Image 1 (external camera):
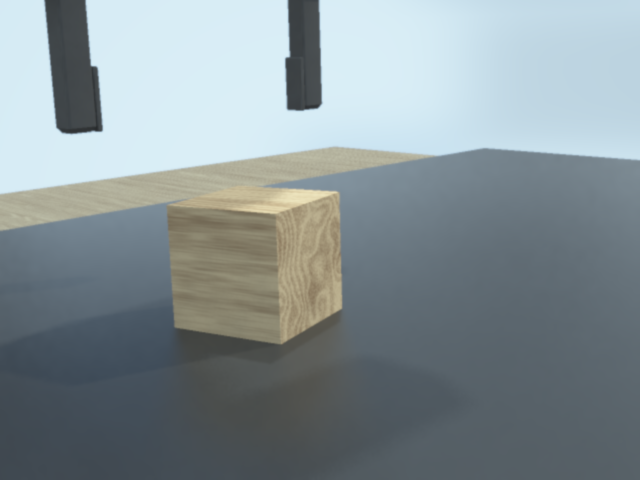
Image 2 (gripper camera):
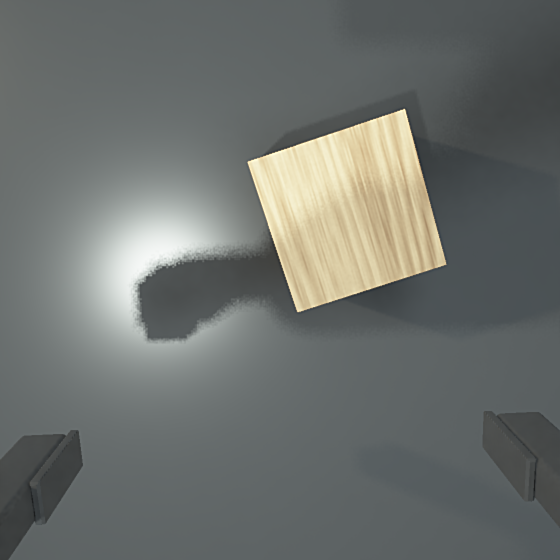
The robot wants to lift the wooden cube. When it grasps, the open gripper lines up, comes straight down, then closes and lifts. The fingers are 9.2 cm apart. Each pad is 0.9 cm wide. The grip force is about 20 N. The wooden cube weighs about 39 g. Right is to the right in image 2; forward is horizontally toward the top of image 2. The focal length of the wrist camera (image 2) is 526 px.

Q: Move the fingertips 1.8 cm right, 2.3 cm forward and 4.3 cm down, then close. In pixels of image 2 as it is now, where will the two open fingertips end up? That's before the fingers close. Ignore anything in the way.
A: (186, 304) and (490, 290)

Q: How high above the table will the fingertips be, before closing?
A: 1.9 cm

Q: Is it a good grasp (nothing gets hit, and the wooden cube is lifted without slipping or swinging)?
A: No

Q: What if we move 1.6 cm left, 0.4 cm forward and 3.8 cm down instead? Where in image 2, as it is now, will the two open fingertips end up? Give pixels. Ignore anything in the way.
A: (72, 370) and (380, 356)

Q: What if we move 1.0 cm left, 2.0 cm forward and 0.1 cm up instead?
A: (28, 368) and (447, 349)

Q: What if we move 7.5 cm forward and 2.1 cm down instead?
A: (89, 117) and (471, 102)

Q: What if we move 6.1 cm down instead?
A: (144, 356) and (412, 344)

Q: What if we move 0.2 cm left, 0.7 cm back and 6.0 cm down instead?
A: (139, 377) and (406, 365)

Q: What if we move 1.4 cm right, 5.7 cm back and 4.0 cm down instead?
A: (182, 544) and (464, 531)
